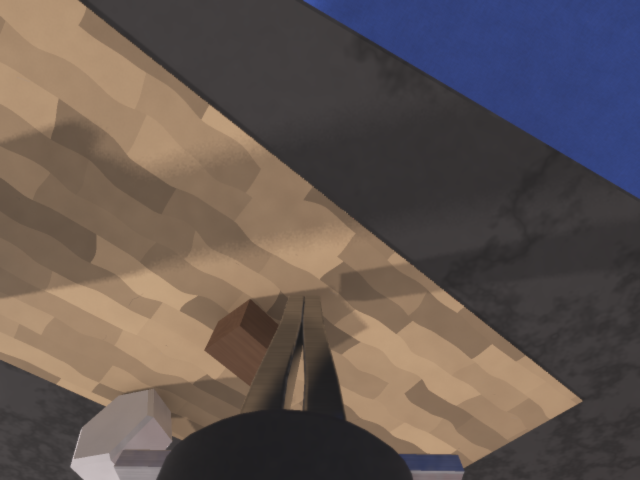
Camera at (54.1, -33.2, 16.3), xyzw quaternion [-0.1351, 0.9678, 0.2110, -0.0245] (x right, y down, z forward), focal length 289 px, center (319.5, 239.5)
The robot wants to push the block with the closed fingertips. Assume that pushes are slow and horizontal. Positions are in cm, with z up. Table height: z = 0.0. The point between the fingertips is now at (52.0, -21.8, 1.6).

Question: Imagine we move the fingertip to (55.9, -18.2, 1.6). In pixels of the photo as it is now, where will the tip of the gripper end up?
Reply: (233, 337)

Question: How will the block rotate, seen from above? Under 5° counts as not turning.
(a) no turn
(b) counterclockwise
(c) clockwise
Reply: b

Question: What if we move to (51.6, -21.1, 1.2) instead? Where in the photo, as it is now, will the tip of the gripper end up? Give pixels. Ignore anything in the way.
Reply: (309, 315)

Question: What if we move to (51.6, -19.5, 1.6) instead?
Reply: (301, 338)

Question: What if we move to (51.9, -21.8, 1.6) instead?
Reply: (306, 309)
